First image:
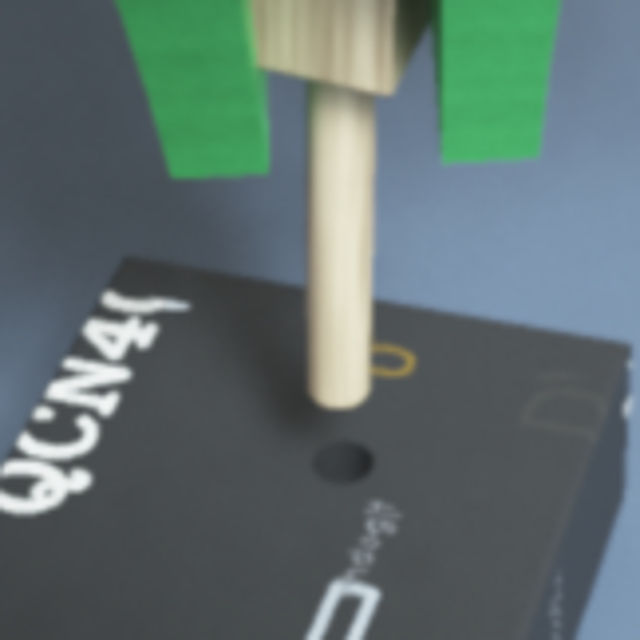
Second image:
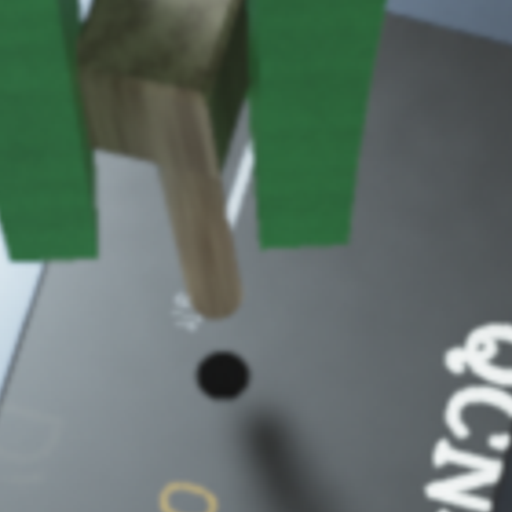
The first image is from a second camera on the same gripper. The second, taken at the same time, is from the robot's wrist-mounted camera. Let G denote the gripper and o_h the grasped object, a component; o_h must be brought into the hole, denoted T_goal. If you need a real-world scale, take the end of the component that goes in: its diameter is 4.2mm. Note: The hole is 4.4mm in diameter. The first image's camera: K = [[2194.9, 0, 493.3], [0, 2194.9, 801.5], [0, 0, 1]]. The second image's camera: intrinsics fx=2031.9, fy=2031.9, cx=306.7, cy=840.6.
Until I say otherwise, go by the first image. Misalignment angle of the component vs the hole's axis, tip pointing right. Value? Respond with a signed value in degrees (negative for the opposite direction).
-4
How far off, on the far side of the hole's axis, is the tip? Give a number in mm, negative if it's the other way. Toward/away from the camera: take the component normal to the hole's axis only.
-2.4
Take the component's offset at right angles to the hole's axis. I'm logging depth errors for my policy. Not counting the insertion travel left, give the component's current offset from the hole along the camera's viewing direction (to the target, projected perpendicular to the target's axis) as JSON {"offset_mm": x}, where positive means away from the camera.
{"offset_mm": -2.4}
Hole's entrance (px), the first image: [343, 462]
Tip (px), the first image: [338, 386]
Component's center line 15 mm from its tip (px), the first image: [340, 204]
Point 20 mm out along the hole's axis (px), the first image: [322, 237]
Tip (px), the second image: [215, 294]
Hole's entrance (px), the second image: [223, 375]
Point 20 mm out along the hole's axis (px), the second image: [217, 256]
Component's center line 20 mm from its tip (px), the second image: [186, 158]
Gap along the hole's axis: 9.4 mm
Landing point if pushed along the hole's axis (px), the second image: [218, 348]
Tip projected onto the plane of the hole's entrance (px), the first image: [347, 485]
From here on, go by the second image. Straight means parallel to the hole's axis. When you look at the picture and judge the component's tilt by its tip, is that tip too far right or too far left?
The tip is too far right.
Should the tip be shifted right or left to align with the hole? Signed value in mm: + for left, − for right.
-0.3
